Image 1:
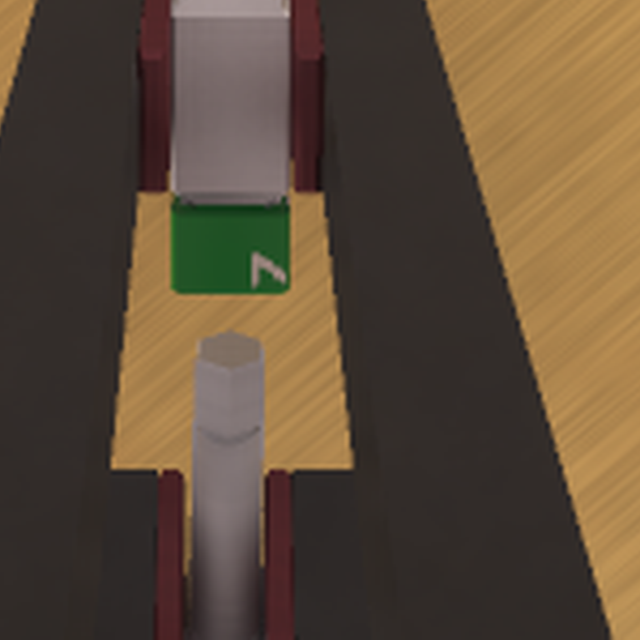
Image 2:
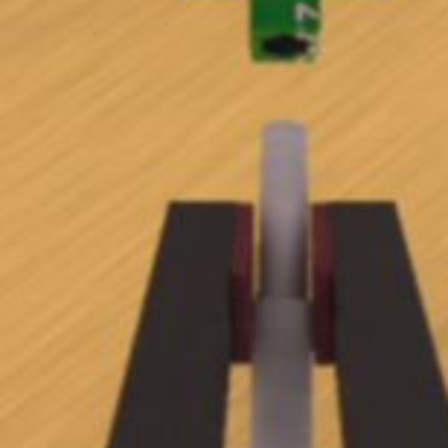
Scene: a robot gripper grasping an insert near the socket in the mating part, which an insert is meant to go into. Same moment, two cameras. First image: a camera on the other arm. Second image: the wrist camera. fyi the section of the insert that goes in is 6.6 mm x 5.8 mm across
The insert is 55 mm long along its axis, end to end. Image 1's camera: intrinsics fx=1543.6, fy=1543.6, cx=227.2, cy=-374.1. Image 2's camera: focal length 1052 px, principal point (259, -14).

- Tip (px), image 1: (229, 349)
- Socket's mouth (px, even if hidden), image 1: (230, 264)
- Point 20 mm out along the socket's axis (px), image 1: (230, 499)
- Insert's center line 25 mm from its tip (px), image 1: (225, 627)
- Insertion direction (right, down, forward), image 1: [0.00, -1.00, -0.09]
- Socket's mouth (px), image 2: (284, 46)
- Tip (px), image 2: (284, 127)
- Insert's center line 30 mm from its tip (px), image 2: (281, 373)
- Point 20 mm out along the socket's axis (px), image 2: (285, 194)
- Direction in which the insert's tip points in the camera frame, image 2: [0.02, -0.87, 0.50]
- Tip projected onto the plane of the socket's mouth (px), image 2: (284, 60)
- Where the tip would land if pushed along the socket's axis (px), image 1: (229, 239)
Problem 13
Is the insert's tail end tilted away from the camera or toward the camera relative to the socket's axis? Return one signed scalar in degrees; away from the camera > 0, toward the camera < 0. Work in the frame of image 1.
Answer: 1
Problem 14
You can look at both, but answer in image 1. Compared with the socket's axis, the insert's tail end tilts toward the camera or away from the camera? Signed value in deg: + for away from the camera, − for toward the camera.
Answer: 1
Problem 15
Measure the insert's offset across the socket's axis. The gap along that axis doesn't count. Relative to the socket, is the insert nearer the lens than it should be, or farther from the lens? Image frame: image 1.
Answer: Farther
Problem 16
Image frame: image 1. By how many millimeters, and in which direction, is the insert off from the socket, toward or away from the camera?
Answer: 4.2 mm away from the camera
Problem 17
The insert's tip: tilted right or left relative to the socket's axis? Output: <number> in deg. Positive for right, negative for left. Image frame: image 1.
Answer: 1
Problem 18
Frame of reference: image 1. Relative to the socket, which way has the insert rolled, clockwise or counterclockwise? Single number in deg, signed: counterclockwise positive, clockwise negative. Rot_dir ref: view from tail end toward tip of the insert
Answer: 0
